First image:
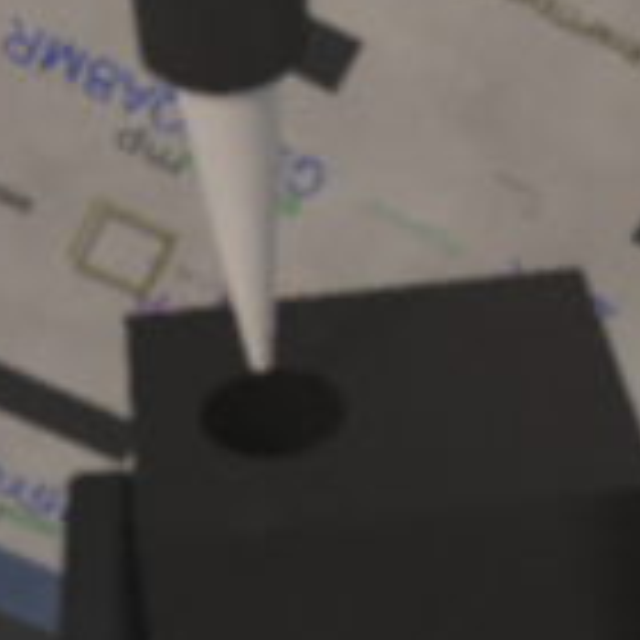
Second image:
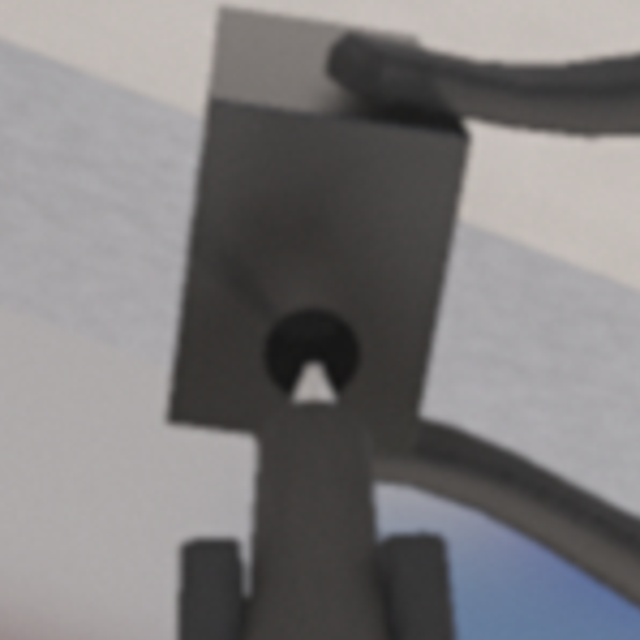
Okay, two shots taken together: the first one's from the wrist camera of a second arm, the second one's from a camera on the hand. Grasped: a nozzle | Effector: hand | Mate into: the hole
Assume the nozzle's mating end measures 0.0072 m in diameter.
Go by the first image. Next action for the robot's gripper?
It's lined up and straight, so slide it straight in.
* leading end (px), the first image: (261, 363)
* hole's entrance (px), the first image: (273, 412)
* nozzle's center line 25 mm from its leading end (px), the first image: (223, 27)
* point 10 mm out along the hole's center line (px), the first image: (262, 293)
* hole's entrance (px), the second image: (311, 355)
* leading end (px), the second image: (313, 372)
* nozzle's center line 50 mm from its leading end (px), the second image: (315, 570)
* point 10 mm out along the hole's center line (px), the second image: (315, 384)
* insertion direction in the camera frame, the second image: [-0.02, -0.38, 0.92]
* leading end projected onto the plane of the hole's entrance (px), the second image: (312, 359)
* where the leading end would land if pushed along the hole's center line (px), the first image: (266, 414)
